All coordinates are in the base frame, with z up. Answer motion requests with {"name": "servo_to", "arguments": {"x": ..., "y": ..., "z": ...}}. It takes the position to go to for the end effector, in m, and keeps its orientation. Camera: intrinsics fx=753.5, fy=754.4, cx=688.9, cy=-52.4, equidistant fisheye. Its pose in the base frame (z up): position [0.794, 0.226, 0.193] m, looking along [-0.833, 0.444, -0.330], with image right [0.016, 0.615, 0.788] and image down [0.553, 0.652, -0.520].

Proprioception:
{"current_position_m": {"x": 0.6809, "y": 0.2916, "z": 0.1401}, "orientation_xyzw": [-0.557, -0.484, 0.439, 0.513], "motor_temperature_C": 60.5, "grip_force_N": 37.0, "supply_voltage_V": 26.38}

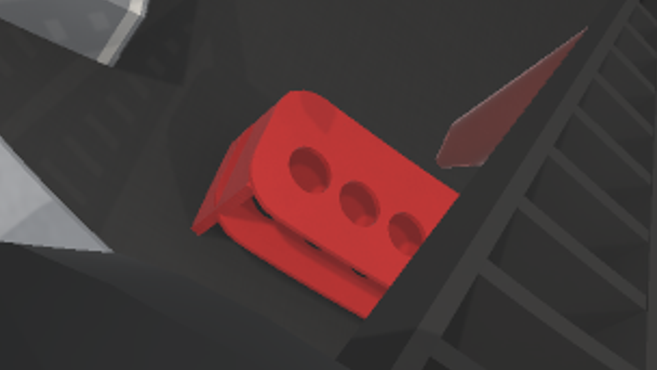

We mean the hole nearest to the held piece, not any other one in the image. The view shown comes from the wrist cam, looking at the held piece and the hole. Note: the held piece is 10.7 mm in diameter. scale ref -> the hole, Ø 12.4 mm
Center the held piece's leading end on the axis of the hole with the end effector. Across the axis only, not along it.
{"name": "servo_to", "arguments": {"x": 0.6772, "y": 0.2923, "z": 0.1401}}

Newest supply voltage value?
26.38 V
